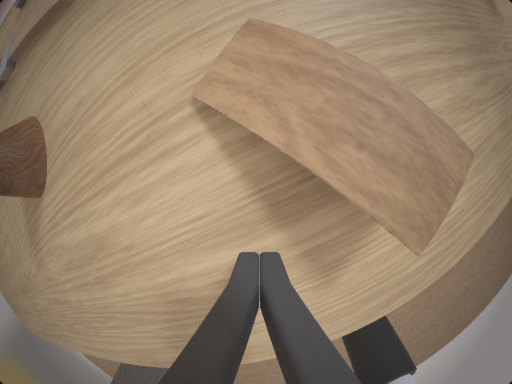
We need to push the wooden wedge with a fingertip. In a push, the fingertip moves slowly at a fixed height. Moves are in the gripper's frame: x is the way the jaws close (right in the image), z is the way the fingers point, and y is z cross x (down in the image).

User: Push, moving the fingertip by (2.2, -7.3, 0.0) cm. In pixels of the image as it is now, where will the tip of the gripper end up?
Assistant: (320, 77)

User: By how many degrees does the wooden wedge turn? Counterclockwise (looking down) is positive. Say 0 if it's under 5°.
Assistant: -45

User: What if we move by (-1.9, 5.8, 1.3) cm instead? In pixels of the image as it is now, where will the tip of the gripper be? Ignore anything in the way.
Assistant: (229, 324)

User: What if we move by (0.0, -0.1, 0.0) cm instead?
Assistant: (259, 265)
